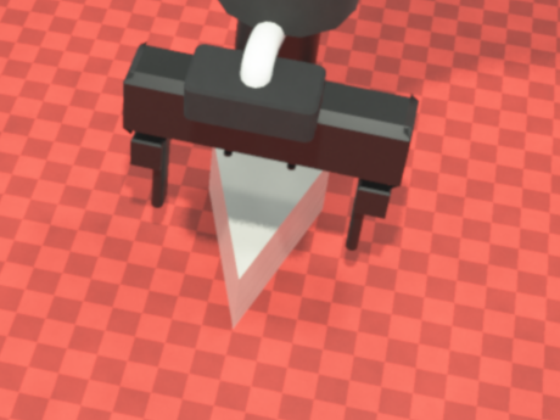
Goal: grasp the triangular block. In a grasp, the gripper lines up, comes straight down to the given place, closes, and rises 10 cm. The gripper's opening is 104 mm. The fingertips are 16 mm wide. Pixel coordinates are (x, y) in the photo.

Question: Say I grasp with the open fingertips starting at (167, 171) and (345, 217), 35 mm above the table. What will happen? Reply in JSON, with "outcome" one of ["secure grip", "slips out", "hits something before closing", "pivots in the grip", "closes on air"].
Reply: {"outcome": "secure grip"}
